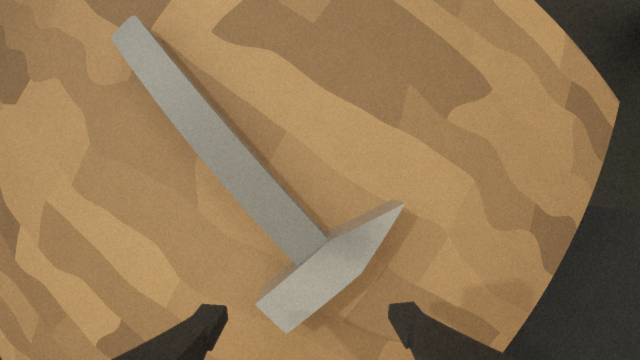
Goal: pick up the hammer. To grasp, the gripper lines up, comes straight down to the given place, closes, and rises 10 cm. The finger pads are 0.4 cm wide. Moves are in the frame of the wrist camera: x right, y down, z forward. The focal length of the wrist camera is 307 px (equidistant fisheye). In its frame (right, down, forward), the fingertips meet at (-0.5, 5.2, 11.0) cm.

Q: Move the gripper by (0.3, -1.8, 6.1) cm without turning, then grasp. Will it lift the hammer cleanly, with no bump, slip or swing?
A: No

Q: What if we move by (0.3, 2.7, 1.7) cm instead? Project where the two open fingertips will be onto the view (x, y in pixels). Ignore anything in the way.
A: (248, 348) and (382, 345)

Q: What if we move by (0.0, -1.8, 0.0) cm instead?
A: (224, 271) and (390, 269)

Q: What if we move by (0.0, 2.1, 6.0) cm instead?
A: (259, 304) and (364, 302)

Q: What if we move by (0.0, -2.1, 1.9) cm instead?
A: (237, 250) and (380, 249)
